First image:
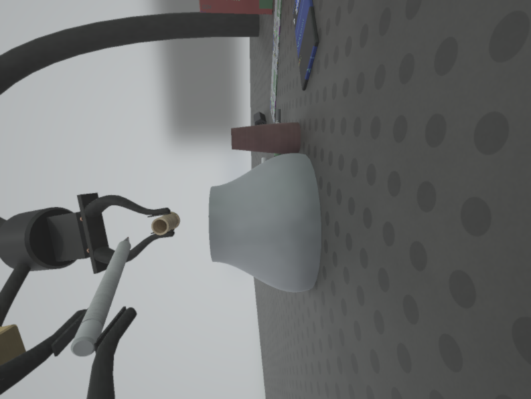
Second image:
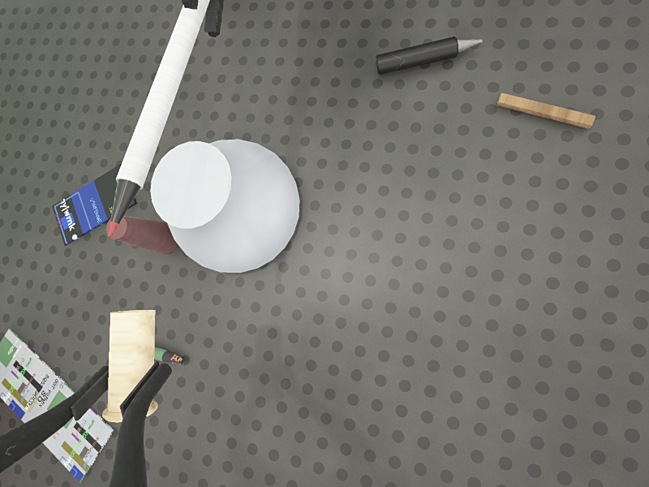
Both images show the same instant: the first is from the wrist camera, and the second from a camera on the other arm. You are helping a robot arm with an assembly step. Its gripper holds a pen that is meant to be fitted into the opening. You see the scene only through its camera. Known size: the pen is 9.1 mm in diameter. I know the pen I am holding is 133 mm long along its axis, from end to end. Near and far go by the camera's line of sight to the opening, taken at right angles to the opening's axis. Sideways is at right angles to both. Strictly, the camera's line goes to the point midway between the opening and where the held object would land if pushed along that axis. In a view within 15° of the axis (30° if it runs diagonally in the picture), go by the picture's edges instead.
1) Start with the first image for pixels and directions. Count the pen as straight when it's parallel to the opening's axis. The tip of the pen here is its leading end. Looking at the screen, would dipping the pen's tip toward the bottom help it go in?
Yes
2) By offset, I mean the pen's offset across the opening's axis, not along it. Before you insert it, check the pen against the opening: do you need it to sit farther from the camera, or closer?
Closer
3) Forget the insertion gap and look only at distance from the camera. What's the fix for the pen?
Move it toward the camera.
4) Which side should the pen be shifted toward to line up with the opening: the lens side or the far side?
the lens side
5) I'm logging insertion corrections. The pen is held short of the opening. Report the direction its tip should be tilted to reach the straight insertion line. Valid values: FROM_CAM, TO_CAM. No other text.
TO_CAM
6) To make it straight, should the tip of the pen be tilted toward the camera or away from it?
The tip should be tilted 9° toward the camera.
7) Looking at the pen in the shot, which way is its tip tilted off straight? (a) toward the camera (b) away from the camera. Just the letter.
b
